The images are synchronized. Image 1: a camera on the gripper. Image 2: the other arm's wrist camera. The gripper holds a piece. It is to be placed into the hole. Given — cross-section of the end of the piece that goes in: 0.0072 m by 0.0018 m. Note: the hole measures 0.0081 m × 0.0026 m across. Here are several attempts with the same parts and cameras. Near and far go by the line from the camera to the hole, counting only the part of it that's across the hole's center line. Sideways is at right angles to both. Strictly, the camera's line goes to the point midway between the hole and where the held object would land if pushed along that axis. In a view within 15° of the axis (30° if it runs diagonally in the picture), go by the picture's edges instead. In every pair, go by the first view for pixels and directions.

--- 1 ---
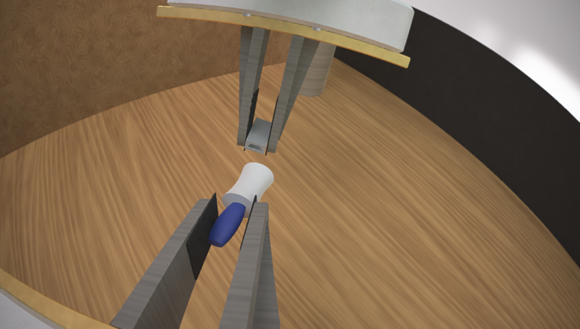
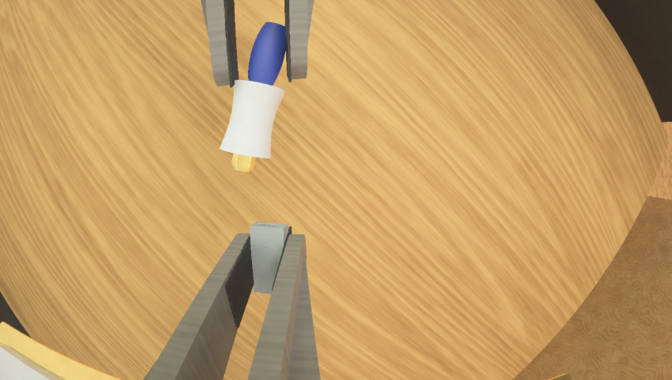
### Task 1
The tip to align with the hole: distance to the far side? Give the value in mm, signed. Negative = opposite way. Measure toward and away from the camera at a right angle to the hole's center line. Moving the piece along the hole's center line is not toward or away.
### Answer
5
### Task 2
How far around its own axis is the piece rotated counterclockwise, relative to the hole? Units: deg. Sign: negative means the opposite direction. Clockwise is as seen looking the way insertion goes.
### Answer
28
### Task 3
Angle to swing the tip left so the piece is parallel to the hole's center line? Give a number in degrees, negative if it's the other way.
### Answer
11
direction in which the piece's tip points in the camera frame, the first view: [0.31, -0.59, 0.74]
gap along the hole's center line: 18 mm

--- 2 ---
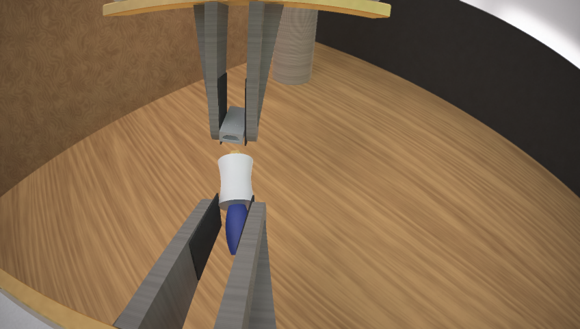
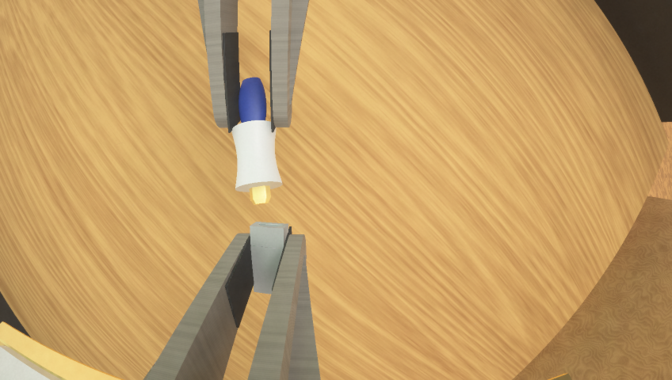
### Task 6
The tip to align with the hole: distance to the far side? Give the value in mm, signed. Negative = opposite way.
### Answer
-1
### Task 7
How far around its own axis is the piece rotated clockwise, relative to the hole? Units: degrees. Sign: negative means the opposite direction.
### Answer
-9
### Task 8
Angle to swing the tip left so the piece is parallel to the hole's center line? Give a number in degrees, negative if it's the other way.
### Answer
-15
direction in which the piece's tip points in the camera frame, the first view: [-0.12, -0.87, 0.47]
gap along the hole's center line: 7 mm

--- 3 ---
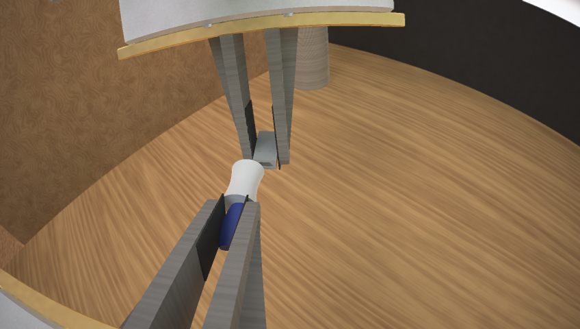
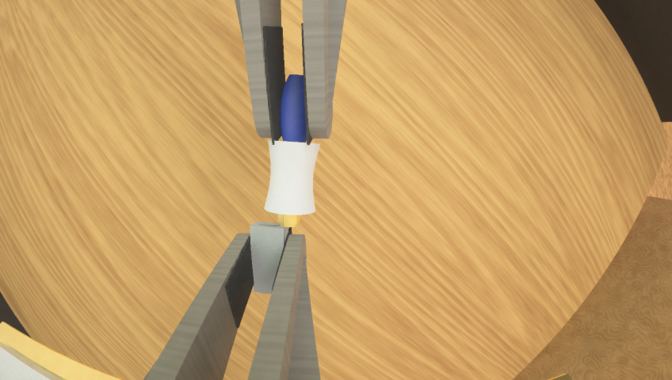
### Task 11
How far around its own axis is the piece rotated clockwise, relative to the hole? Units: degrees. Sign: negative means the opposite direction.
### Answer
-27
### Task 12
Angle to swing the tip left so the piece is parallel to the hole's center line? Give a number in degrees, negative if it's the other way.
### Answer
3
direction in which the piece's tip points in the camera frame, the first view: [0.09, -0.68, 0.73]
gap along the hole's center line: 0 mm
